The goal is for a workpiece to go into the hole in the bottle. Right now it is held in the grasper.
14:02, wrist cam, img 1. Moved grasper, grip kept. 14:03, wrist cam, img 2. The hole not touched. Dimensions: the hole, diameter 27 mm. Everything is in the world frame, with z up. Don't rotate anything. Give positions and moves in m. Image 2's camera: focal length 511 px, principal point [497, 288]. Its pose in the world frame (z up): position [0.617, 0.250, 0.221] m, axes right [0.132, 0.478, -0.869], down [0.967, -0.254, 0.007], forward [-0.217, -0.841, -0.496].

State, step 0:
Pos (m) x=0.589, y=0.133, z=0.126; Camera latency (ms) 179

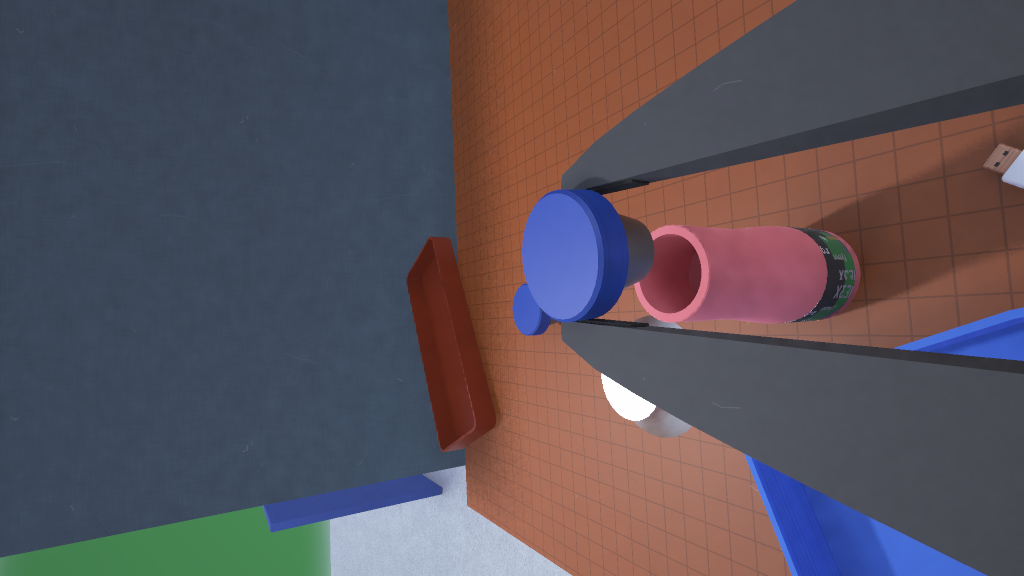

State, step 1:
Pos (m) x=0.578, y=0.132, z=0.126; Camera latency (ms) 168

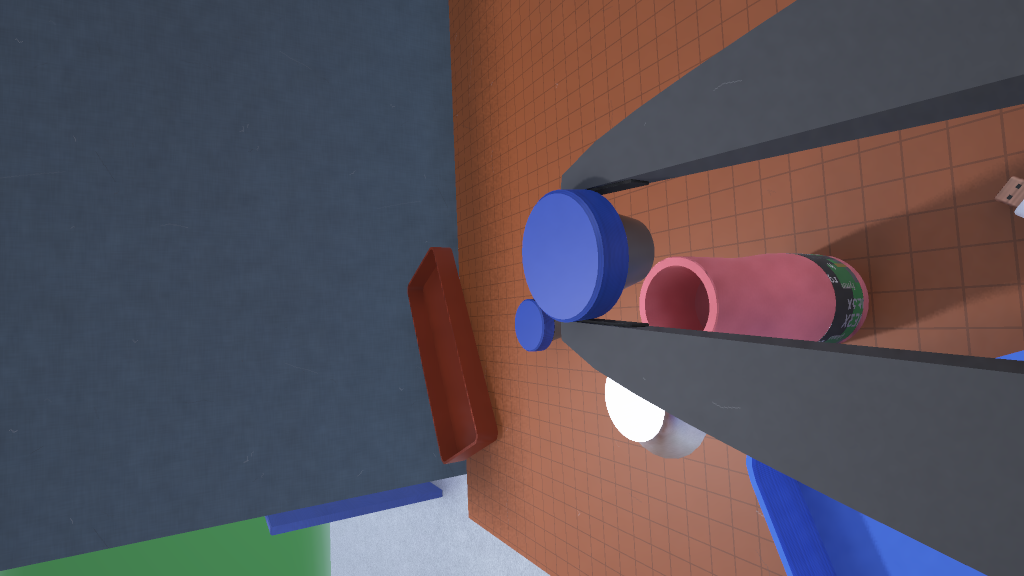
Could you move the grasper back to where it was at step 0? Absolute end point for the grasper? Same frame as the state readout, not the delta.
x=0.589, y=0.133, z=0.126
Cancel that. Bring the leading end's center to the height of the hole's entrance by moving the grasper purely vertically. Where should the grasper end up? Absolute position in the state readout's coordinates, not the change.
x=0.578, y=0.132, z=0.101
